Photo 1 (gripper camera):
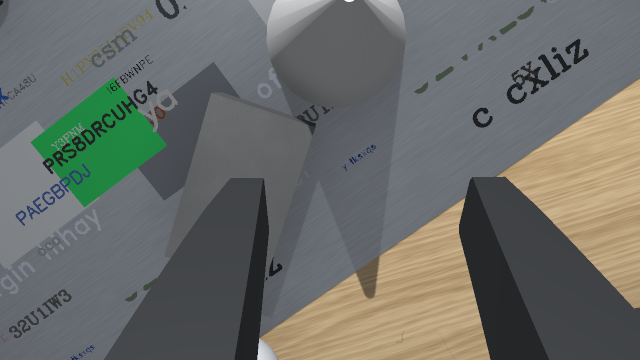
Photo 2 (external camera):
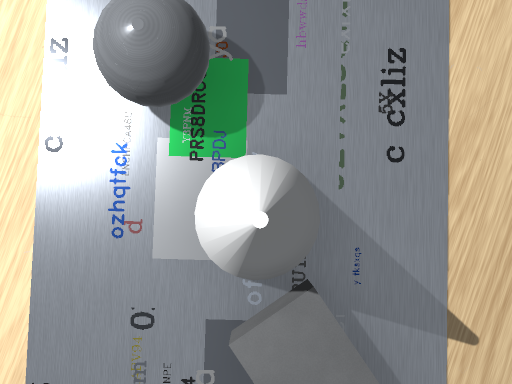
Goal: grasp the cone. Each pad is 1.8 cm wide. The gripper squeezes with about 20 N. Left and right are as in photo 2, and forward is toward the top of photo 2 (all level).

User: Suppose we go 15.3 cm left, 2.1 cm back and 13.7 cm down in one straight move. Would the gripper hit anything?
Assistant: No
